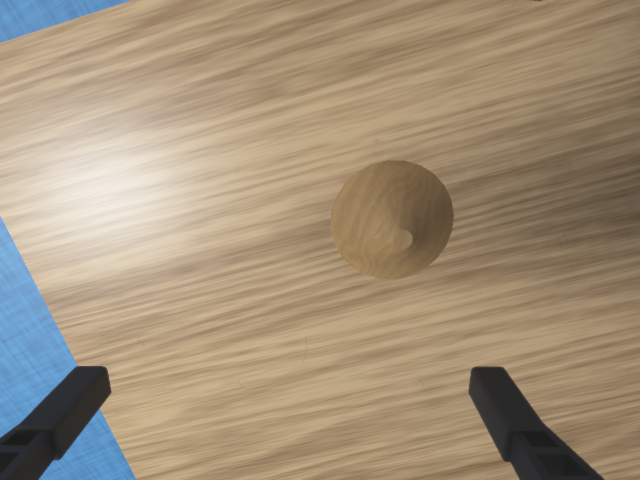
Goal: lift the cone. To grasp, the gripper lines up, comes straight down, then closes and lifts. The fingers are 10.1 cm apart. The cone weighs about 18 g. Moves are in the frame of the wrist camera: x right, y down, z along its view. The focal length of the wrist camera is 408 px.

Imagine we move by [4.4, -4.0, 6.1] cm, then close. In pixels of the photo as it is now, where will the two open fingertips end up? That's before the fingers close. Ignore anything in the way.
[283, 238] and [519, 237]

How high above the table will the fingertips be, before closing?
2.3 cm

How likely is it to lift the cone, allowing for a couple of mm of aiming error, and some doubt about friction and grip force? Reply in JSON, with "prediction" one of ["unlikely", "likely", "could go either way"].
{"prediction": "unlikely"}

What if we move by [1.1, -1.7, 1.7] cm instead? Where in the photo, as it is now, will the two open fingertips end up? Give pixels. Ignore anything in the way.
[170, 309] and [484, 309]

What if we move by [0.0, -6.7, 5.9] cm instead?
[181, 175] and [418, 174]
